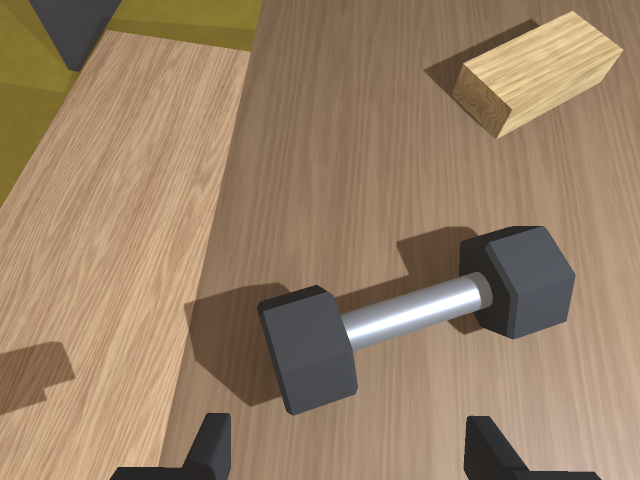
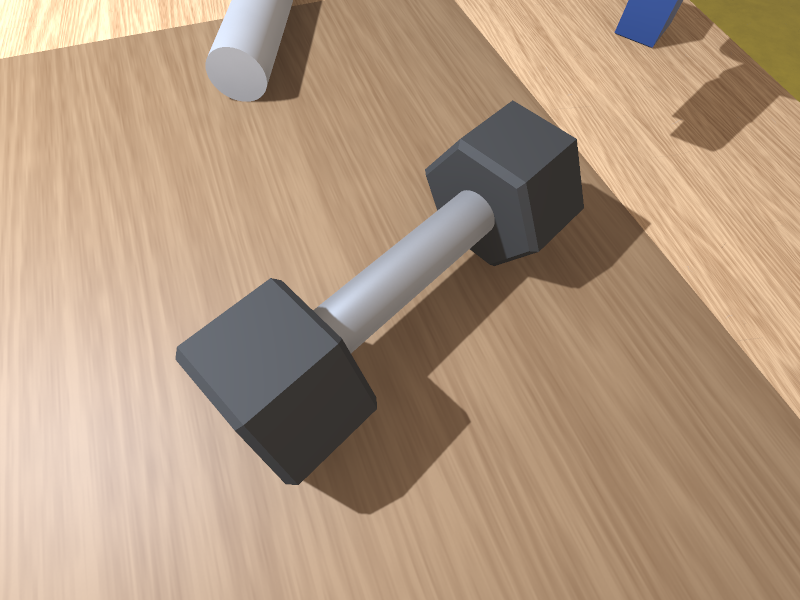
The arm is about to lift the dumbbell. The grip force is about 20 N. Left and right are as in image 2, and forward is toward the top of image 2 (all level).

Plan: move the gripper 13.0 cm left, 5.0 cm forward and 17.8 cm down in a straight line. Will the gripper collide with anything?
Yes
